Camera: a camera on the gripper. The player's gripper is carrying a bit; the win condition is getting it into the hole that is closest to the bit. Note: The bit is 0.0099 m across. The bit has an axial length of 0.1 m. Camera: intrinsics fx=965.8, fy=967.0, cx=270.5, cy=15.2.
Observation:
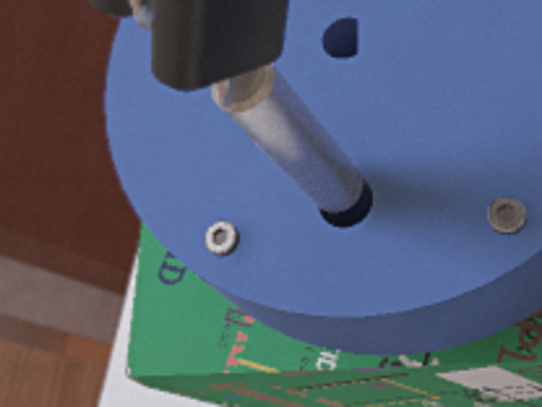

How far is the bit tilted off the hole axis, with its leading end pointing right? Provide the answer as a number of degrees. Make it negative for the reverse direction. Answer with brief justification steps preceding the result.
Leading end at [338, 187]
30 mm back along its center line: [277, 120]
If it were straight, that would be at [285, 114]
The difference has a component of 8.0 px left
At about 6.24 px/mm, that's 8.0 / 6.24 = 1.3 mm
Its back end leans asin(1.3 / 30) = 2° that way, so its leading end points right
Answer: 2
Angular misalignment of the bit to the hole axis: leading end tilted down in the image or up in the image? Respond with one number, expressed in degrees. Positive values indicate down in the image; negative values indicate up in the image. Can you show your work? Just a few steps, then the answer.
Leading end at [338, 187]
30 mm back along its center line: [277, 120]
If it were straight, that would be at [285, 114]
The difference has a component of 5.1 px down in the image
At about 5.82 px/mm, that's 5.1 / 5.82 = 0.9 mm
Its back end leans asin(0.9 / 30) = 2° that way, so its leading end points up in the image
Answer: -2
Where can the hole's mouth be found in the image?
[345, 200]
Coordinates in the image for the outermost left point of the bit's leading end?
[317, 190]
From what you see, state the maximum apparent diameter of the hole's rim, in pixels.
57 px
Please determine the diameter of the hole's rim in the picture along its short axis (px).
52 px
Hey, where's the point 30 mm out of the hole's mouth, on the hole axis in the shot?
[293, 128]
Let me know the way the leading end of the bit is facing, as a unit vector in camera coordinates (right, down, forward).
[0.36, 0.49, 0.80]
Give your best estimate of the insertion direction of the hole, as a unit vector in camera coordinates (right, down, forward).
[0.32, 0.52, 0.79]
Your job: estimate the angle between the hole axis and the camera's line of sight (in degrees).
26°
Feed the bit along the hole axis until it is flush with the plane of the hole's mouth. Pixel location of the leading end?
[339, 190]
